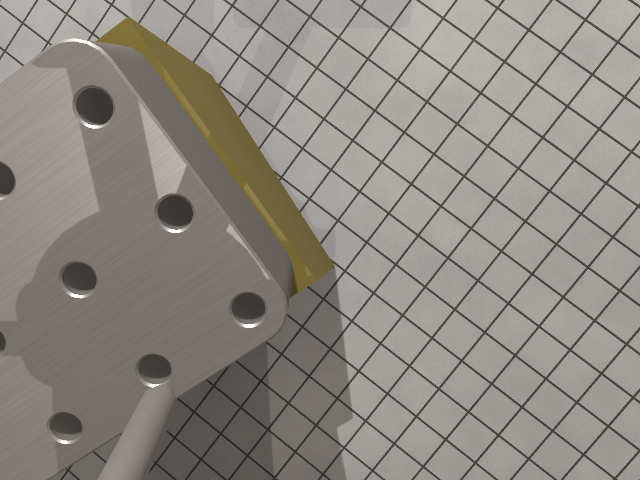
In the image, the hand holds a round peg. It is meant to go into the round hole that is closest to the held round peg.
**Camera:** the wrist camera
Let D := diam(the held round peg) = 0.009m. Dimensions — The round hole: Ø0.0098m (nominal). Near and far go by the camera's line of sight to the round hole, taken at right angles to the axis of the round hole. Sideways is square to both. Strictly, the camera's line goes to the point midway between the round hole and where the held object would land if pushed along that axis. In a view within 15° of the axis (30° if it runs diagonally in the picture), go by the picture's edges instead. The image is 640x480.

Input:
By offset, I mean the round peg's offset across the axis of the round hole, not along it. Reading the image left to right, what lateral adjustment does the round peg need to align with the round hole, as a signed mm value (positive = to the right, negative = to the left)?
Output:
-5.3 mm
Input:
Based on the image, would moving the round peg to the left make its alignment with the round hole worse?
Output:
No
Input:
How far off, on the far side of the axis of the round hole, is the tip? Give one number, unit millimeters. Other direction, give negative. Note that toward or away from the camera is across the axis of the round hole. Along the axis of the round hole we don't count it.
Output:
-7.3
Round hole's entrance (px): (154, 370)
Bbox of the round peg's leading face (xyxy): [155, 384, 173, 399]
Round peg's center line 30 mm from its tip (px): (130, 463)
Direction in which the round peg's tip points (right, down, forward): [-0.01, -0.27, 0.96]
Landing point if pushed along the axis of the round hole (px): (180, 358)
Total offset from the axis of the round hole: 9.0 mm
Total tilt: 0°
